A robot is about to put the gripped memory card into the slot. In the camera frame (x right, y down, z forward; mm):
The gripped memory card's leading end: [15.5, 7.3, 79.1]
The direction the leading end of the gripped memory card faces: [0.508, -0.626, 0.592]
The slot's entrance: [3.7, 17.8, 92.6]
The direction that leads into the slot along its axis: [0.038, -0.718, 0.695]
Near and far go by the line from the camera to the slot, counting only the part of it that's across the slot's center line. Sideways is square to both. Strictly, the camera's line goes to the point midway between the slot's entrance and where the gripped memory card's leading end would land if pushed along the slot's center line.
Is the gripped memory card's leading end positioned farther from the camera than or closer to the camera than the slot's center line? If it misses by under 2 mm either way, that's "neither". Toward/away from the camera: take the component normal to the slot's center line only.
closer
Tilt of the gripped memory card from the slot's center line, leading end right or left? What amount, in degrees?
right, 28.2 degrees
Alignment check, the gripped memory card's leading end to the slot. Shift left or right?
left
